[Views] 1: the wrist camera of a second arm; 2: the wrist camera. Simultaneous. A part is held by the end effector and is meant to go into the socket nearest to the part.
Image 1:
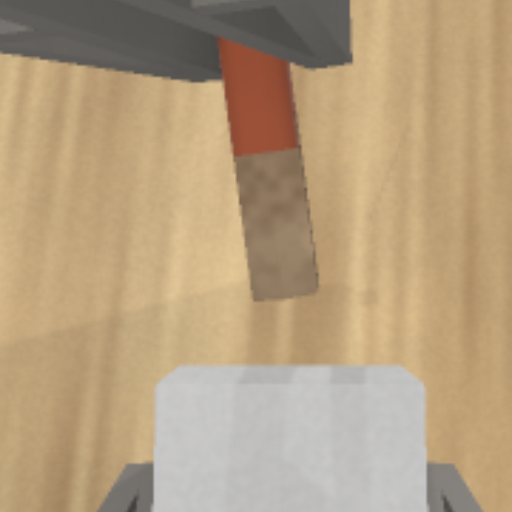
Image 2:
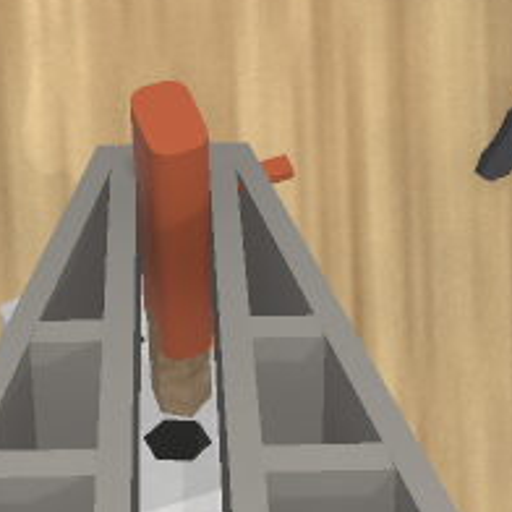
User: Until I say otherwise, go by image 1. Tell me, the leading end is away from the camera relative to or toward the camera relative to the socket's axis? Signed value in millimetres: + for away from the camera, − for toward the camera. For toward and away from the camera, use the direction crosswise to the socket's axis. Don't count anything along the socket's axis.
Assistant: -1.6

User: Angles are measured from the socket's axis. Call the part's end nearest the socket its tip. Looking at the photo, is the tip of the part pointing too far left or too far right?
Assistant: It's pointing too far right.

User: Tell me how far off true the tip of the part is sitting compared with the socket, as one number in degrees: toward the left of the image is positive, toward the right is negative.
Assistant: -8°

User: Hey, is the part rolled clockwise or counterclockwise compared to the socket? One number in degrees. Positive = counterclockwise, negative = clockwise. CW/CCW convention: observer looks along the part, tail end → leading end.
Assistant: -4

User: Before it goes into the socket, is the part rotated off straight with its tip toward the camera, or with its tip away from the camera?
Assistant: It's rotated with its tip away from the camera.

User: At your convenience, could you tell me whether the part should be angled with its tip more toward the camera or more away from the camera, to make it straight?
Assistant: Toward

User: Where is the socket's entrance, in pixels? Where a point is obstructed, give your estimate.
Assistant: [286, 382]

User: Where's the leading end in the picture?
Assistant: [286, 295]

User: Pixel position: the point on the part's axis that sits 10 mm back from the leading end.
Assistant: [270, 176]

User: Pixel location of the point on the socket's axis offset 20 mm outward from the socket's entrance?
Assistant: [286, 150]

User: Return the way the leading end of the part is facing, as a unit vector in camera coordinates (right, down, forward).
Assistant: [0.13, 0.99, 0.01]

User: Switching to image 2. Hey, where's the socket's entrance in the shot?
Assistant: [177, 439]

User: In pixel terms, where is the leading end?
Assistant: [181, 393]

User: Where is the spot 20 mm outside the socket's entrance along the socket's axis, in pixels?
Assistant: [172, 276]

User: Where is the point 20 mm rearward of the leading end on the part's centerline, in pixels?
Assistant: [175, 272]

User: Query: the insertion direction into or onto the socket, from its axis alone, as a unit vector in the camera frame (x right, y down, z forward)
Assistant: [0.03, 0.95, 0.31]

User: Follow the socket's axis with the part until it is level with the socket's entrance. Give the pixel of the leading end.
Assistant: [183, 449]

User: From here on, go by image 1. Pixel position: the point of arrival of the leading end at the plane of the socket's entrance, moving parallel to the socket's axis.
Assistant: [286, 379]

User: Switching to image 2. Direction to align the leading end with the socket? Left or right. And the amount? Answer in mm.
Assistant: 0.6 mm left
